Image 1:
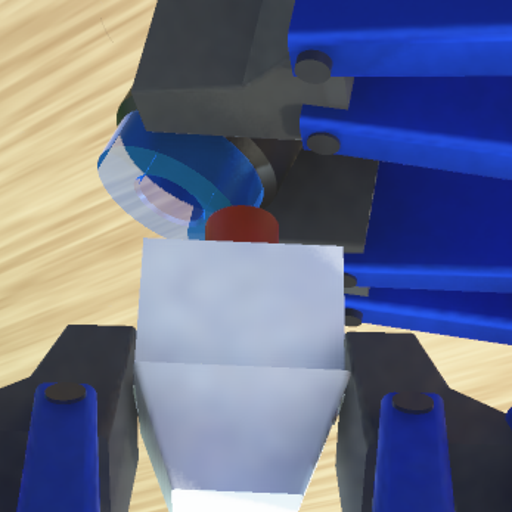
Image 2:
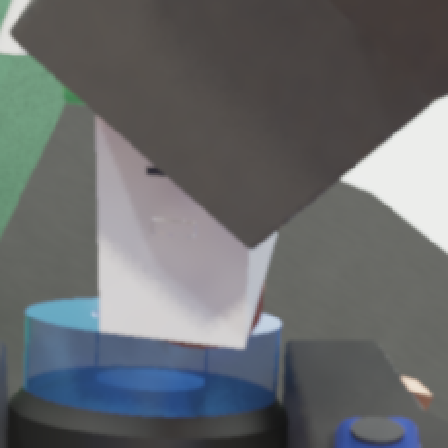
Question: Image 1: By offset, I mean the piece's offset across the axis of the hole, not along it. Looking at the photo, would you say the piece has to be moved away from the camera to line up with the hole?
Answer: Yes

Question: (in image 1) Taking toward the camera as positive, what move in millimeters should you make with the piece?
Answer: -9.8 mm

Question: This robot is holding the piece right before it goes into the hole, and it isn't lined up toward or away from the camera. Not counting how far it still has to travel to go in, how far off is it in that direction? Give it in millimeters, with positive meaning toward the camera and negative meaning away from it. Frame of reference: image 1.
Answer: +9.8 mm

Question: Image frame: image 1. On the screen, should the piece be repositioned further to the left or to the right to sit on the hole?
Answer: It should be repositioned further to the left.

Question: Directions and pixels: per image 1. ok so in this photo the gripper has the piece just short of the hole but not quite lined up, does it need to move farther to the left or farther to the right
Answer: farther to the left

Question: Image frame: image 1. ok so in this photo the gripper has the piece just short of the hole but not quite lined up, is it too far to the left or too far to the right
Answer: too far to the right

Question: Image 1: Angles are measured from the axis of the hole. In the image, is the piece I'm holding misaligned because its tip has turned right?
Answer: No

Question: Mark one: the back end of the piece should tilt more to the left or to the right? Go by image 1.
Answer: left

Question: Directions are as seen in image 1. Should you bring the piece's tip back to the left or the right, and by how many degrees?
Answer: The right, 22.6°

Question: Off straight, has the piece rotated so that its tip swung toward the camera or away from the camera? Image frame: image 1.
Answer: Away from the camera

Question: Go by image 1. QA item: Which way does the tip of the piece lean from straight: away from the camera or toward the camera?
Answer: The tip leans 8.3° away from the camera.

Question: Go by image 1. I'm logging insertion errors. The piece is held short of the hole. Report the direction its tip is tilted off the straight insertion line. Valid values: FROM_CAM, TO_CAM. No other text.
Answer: FROM_CAM
